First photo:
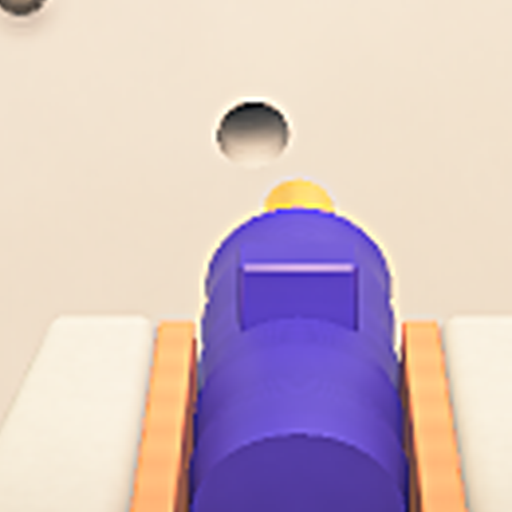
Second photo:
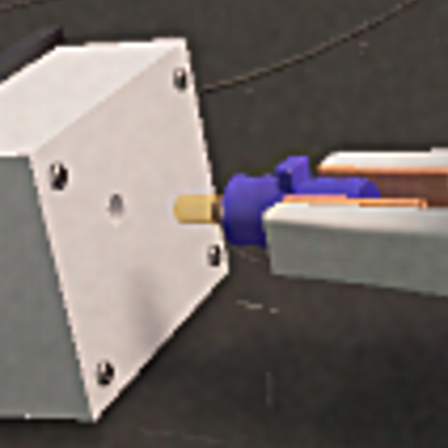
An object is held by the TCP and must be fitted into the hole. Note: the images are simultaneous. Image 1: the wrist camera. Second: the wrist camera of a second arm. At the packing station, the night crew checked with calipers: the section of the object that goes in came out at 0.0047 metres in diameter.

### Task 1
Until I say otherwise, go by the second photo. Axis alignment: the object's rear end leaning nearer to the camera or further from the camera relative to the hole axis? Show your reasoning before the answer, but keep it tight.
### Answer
Tip at [180, 209]
10 mm back along its center line: [235, 211]
If it were straight, that would be at [237, 208]
The difference has a component of 2.1 px nearer to the camera
At about 2.55 px/mm, that's 2.1 / 2.55 = 0.8 mm
Its rear end leans asin(0.8 / 10) = 5° that way, so its tip points further from the camera
=> nearer
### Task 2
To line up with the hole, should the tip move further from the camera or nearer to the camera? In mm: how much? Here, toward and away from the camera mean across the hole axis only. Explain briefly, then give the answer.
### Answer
The second photo: tip at [180, 209], hole at [116, 209]
The first photo: tip at [298, 209], hole at [253, 134]
Let g be the gap along the axis, d the offset away from the second photo's camera, and s the offset downward in the second photo
s ≈ 0.1 mm
In the second photo it looks 10.4 mm out along the axis: 0.88 g + 0.48 d = 10.4
In the first photo it looks 2.2 mm across the axis (right is positive): 0.87 d - 0.5 s = 2.2
Solving: g = 10.4 mm, d = 2.6 mm
=> nearer, 2.6 mm
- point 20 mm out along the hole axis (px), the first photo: [274, 266]
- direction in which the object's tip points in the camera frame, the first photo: [0.00, -0.43, 0.90]
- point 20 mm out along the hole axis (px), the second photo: [228, 208]
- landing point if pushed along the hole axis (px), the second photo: [123, 210]
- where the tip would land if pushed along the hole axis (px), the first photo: [285, 146]
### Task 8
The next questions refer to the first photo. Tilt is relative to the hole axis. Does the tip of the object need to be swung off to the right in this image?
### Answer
No.
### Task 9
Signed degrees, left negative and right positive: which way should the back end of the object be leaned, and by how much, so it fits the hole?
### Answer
+5°
